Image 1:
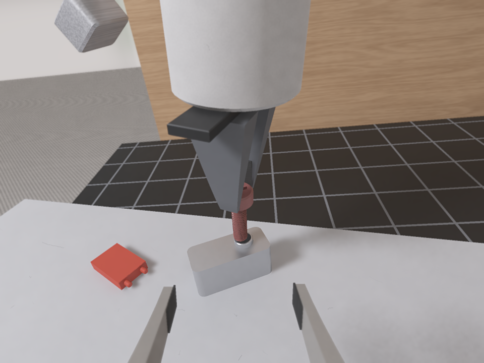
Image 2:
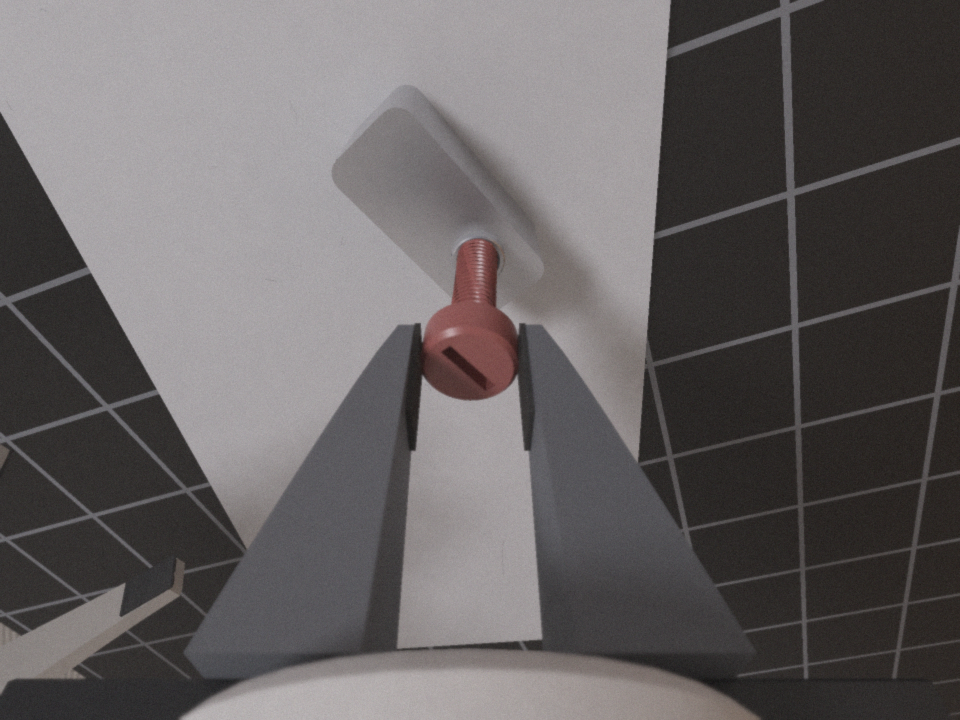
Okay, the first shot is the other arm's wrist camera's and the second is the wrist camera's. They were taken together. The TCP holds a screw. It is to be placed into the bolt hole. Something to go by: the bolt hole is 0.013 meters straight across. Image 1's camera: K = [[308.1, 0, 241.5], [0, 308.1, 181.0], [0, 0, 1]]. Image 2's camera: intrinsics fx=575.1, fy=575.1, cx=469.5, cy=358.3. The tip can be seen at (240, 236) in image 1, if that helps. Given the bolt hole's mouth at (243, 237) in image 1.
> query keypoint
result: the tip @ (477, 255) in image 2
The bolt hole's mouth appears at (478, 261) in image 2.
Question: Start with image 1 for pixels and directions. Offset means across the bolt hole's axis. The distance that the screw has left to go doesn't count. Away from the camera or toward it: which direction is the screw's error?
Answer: Away from the camera.
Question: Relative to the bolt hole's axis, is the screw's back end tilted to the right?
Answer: Yes
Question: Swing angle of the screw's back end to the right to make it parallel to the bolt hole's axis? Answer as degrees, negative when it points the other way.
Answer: -3
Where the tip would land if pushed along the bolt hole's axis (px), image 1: (240, 237)
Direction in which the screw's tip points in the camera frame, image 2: [0.05, -0.65, 0.75]
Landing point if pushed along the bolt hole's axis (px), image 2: (477, 254)
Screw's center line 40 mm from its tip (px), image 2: (470, 342)
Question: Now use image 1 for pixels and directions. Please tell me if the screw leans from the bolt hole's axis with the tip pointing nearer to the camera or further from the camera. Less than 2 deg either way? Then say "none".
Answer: Further
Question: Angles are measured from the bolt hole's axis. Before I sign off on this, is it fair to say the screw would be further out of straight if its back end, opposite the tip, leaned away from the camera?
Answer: No
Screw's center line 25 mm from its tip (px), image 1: (239, 214)
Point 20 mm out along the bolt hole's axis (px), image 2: (479, 294)
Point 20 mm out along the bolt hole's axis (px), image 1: (240, 219)
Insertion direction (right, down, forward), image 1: [0.10, 0.84, 0.54]
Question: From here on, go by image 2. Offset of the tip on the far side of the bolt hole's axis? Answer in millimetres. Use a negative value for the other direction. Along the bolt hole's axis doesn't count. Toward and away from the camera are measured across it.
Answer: -2
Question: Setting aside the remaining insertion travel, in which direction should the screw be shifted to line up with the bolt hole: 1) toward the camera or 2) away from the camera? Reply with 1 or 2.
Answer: 2
